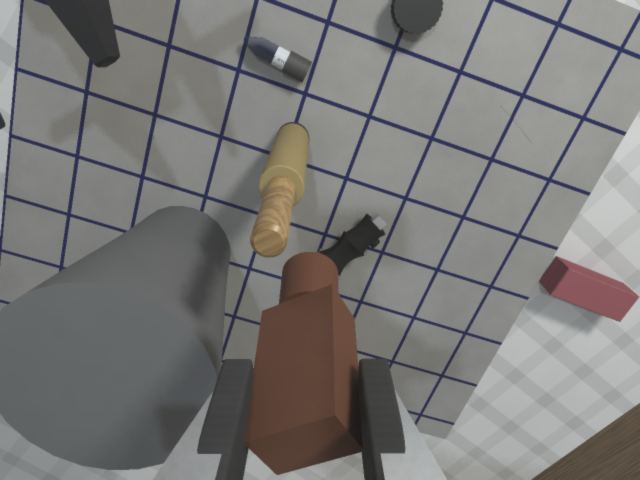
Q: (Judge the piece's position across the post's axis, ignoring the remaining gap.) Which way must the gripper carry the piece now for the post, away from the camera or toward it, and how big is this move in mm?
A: Toward the camera, 3 mm.
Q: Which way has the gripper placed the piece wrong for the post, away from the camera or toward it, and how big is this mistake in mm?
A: Away from the camera, 3 mm.
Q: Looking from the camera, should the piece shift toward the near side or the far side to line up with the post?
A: Near side
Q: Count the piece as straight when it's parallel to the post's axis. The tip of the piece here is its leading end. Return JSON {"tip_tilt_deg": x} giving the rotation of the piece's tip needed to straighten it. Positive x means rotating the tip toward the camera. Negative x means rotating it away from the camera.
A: {"tip_tilt_deg": -12}
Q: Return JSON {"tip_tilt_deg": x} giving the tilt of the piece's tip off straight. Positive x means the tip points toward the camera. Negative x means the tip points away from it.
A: {"tip_tilt_deg": 12}
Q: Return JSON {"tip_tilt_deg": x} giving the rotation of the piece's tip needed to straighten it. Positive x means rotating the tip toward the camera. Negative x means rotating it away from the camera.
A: {"tip_tilt_deg": -12}
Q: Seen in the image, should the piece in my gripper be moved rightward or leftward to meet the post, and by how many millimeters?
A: Leftward, 14 mm
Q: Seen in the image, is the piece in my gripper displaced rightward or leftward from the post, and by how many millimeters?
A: Rightward, 14 mm
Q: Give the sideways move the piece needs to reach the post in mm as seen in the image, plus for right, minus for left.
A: -14 mm
